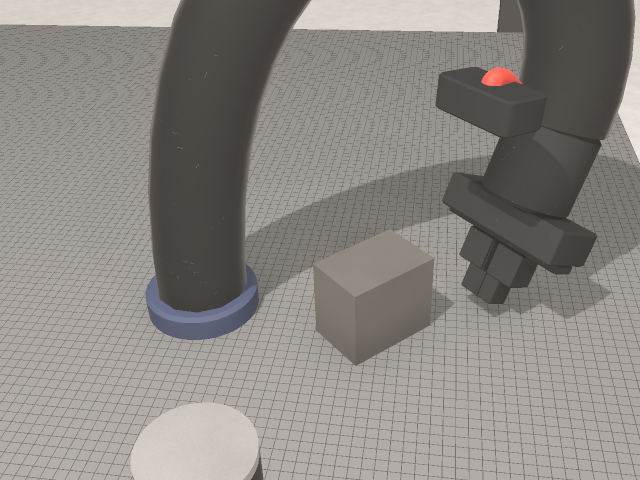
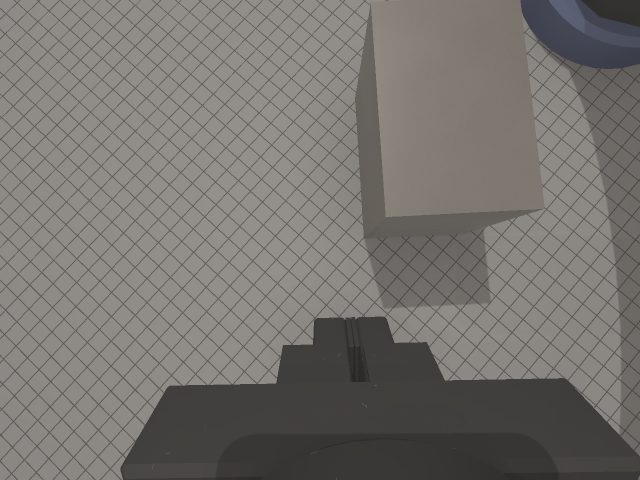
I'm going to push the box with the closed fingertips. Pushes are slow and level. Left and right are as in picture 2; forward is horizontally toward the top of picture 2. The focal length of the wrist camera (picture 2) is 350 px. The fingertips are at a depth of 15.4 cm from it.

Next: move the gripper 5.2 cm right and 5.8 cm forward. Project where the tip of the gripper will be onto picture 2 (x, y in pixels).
(463, 207)

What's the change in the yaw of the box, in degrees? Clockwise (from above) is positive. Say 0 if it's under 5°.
-17

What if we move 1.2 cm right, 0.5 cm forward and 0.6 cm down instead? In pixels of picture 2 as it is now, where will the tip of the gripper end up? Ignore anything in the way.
(376, 324)
